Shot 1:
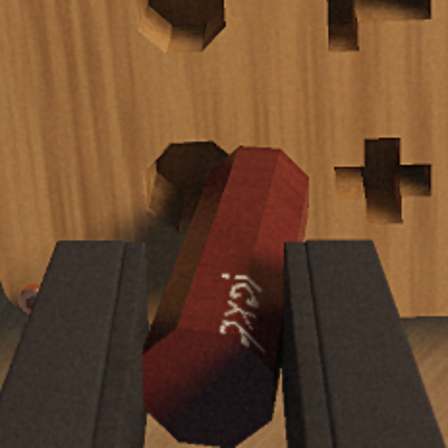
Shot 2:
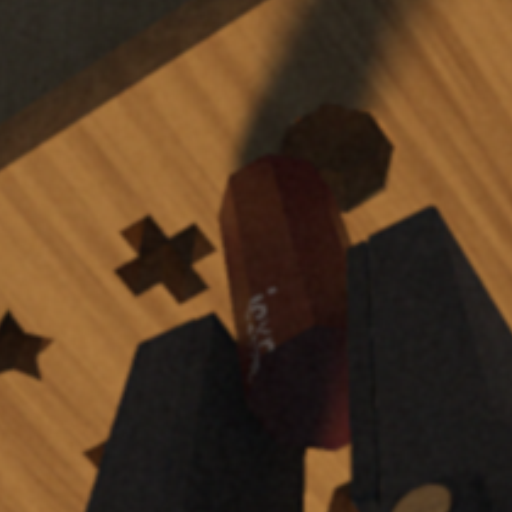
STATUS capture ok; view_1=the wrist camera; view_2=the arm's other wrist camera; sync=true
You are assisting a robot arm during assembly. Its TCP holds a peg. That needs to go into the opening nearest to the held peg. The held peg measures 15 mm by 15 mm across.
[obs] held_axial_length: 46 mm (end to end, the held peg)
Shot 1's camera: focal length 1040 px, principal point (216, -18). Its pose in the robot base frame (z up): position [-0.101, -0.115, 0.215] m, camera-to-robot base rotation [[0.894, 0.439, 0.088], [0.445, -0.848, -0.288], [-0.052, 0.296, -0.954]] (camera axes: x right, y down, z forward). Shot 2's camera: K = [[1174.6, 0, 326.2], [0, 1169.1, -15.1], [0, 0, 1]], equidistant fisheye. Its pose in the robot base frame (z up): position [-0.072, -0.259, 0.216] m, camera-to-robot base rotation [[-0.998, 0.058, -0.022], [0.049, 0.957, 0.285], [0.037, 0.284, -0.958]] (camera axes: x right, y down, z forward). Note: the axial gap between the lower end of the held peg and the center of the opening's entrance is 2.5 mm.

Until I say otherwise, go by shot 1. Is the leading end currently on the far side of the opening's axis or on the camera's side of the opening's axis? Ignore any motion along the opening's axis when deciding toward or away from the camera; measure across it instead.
Camera's side

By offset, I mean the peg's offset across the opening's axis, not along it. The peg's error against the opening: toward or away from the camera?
Toward

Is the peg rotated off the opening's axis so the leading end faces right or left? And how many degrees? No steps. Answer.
7° right

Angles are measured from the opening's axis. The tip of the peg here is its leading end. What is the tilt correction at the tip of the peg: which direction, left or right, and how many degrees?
Left, 7°
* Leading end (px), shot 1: (259, 192)
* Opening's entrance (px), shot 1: (195, 188)
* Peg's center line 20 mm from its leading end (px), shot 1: (240, 262)
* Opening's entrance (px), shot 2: (336, 159)
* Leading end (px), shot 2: (276, 206)
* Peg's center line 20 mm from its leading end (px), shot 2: (293, 273)
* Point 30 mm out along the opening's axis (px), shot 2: (347, 268)
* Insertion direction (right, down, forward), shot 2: [-0.04, -0.28, 0.96]
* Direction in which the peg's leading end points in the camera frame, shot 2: [-0.15, -0.24, 0.96]
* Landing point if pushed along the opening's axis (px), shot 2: (276, 197)
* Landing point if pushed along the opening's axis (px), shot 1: (259, 184)

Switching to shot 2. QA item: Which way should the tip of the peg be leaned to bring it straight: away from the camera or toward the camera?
The tip should be leaned 2° toward the camera.
